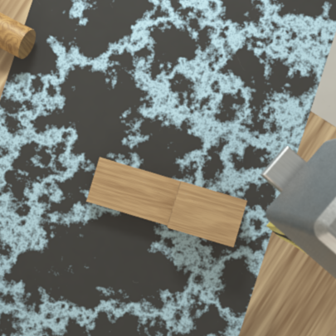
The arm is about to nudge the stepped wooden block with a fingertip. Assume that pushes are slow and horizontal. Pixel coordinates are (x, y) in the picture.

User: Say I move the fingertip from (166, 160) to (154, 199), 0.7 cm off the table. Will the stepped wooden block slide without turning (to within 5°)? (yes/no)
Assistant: no
